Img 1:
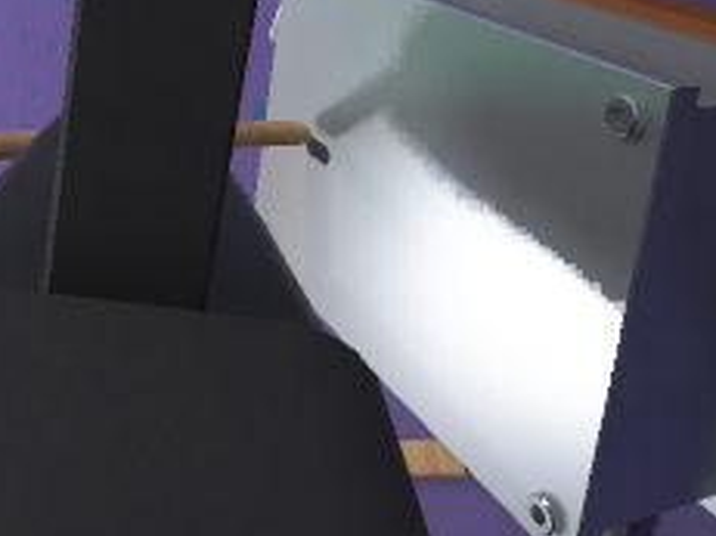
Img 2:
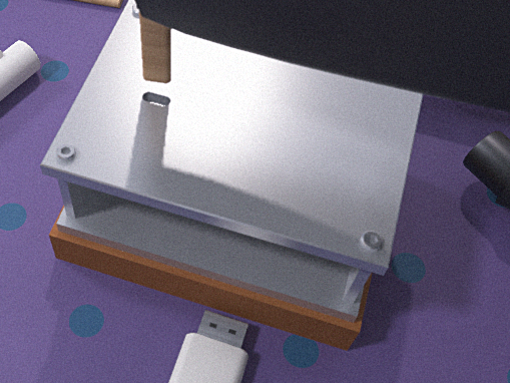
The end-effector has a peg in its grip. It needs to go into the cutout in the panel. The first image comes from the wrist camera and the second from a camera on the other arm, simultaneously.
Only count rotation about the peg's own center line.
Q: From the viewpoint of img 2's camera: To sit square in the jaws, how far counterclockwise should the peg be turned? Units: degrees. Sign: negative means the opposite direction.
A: -12
